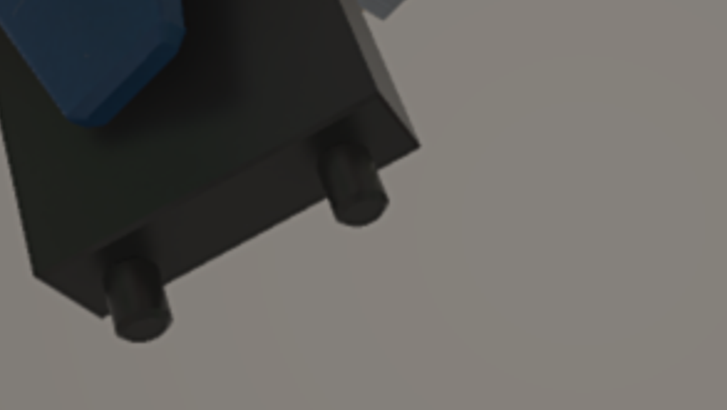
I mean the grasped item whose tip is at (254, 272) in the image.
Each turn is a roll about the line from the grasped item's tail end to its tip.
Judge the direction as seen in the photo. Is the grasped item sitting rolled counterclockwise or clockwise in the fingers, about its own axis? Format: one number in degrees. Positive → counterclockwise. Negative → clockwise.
-20
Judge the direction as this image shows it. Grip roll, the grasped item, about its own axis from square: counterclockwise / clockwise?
Clockwise
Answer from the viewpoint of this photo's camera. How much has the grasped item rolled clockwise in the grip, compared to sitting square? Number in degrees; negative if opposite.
20
